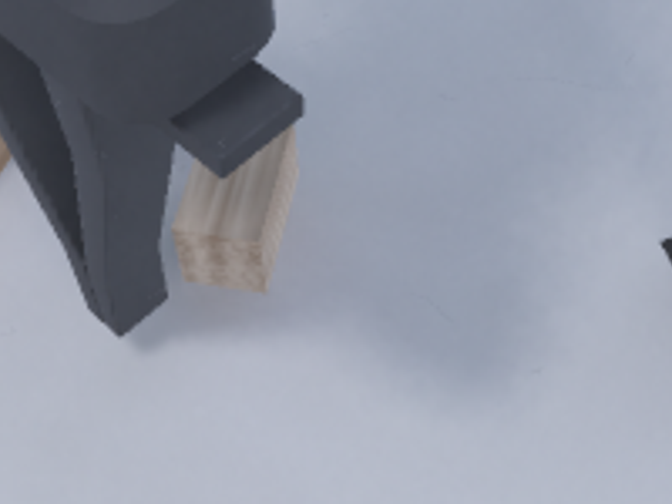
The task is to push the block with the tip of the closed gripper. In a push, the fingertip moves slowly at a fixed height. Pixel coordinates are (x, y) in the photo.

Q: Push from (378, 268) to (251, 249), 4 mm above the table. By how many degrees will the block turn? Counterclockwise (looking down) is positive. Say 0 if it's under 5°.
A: -34

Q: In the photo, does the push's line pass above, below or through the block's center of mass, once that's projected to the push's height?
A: Below it

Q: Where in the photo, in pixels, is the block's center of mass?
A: (238, 199)

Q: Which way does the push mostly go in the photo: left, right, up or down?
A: left
